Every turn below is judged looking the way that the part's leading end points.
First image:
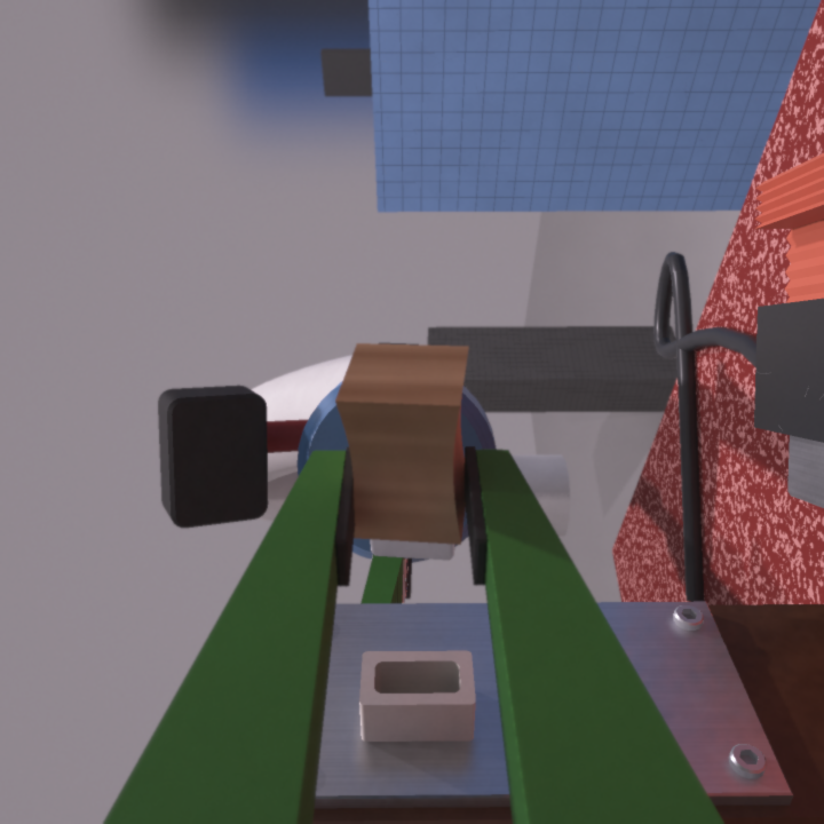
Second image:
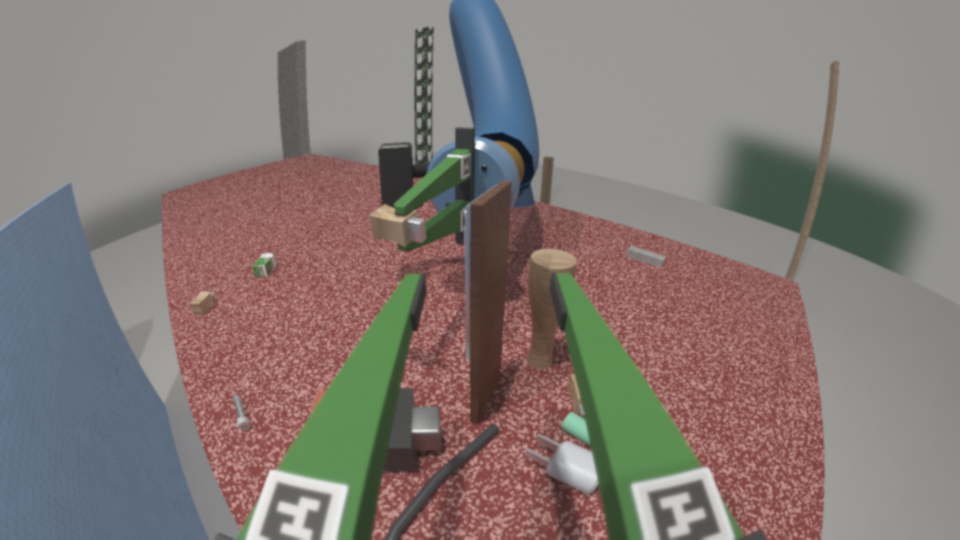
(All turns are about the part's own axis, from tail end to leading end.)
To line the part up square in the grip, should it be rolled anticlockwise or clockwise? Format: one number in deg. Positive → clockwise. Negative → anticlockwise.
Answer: -7.6
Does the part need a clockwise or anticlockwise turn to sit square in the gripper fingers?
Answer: anticlockwise
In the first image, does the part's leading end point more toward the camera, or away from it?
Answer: away
